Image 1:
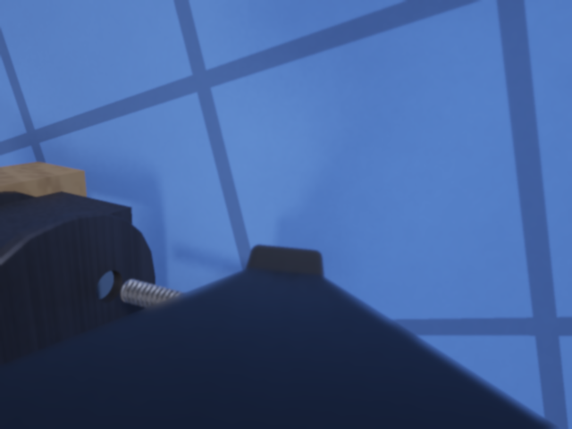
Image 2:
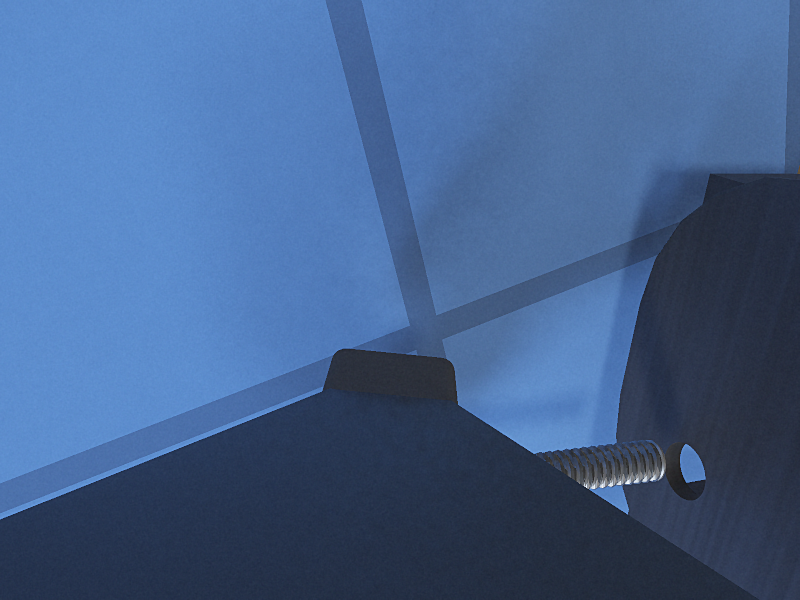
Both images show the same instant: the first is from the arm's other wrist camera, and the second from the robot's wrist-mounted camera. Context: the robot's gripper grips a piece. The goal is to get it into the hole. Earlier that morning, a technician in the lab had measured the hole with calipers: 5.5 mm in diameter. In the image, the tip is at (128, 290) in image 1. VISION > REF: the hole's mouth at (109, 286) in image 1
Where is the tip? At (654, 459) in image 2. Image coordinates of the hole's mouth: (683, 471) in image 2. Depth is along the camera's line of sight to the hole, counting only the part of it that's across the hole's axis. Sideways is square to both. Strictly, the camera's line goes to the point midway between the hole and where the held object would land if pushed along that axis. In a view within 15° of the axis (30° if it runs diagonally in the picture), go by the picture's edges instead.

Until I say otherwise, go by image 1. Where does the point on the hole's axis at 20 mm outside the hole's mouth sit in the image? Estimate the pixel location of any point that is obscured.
(213, 320)
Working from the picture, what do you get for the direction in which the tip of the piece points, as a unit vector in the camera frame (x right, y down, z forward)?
[-0.94, -0.16, 0.30]
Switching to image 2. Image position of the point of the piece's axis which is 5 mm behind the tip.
(608, 465)
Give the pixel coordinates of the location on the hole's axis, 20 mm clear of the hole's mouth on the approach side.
(495, 503)
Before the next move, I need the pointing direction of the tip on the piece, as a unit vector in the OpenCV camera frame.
[0.96, -0.05, 0.28]
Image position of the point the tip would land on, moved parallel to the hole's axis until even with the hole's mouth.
(675, 456)
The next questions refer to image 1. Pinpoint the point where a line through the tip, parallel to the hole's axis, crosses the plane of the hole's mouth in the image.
(116, 286)
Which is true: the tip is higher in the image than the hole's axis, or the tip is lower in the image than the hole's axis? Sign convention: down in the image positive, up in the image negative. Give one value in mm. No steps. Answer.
0
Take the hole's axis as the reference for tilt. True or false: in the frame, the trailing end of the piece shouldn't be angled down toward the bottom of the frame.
False
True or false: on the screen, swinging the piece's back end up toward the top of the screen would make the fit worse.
True
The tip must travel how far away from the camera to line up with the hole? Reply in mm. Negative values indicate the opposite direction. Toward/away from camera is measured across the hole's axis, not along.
-2
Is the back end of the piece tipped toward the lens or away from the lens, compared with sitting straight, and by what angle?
Away from the lens, 2°
